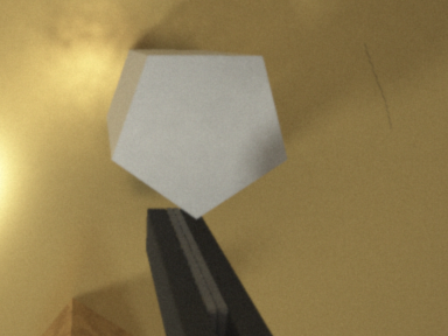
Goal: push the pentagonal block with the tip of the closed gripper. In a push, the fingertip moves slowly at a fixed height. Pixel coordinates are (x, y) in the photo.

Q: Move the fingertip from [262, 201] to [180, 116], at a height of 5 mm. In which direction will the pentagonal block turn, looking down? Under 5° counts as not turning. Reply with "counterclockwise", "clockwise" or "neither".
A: neither
